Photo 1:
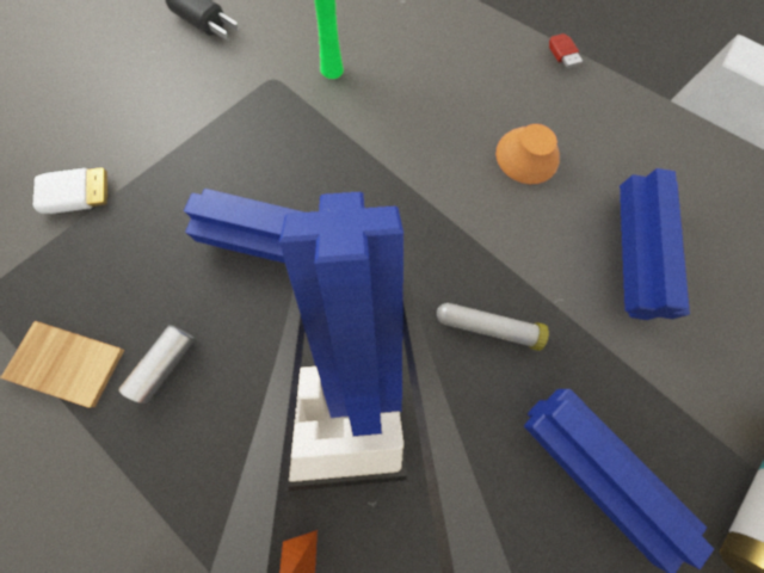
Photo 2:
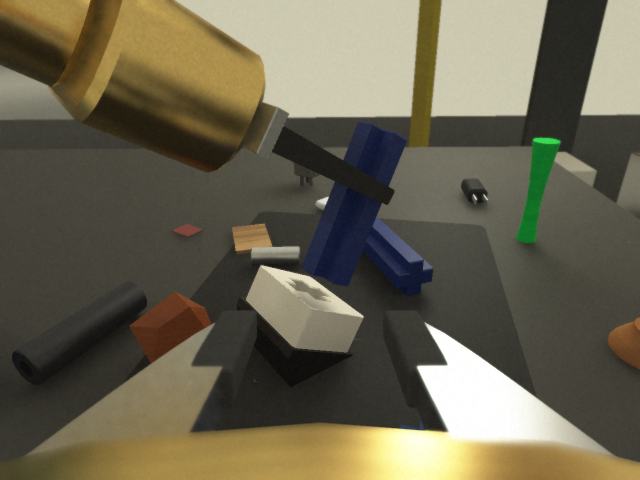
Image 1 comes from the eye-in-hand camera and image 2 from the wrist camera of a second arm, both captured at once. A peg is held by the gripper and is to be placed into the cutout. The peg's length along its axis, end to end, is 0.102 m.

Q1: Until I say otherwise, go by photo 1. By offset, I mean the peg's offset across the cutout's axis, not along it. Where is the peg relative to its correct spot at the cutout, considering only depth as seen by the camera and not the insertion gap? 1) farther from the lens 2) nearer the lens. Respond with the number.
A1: 2

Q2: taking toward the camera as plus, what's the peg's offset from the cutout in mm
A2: +11.0 mm

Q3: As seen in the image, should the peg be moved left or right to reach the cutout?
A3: Left

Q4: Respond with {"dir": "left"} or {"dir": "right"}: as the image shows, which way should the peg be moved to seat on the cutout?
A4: {"dir": "left"}

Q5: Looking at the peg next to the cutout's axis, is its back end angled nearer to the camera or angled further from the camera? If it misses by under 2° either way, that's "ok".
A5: ok
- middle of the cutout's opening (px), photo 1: [331, 407]
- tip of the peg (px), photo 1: [365, 403]
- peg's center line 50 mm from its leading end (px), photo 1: [357, 337]
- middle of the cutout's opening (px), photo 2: [309, 289]
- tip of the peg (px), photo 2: [325, 276]
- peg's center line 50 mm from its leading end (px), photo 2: [352, 206]
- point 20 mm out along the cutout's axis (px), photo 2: [320, 264]
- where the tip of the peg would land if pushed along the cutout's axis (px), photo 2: [314, 299]
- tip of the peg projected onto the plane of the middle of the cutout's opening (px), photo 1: [366, 420]
